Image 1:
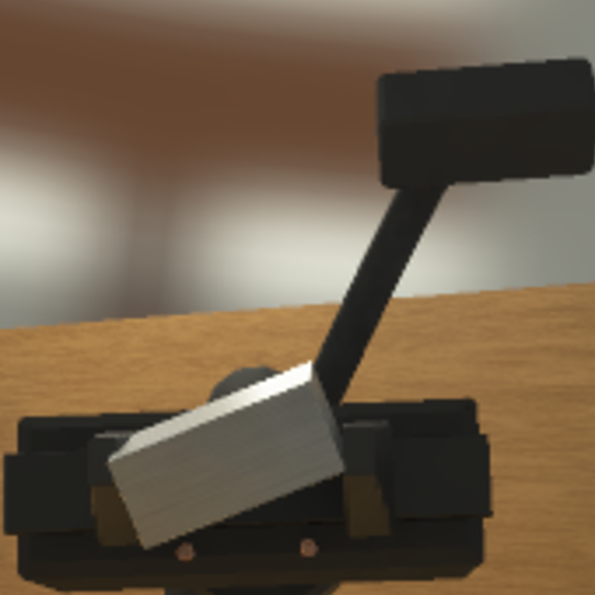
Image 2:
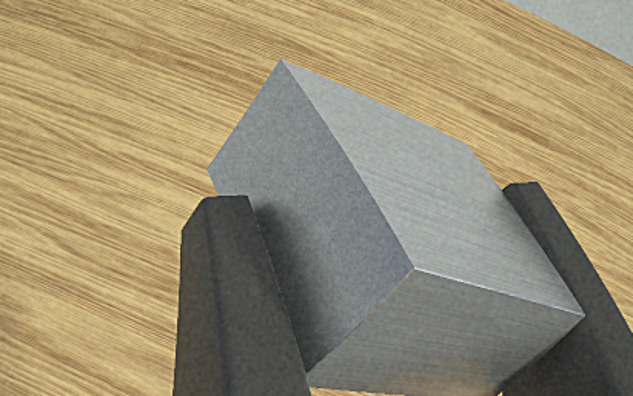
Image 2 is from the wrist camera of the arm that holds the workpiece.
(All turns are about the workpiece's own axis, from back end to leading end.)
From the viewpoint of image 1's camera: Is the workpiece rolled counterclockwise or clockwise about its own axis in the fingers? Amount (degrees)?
20° counterclockwise
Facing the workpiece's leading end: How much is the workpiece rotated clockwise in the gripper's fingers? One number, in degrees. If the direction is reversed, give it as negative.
-20
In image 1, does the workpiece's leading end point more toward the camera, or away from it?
Toward
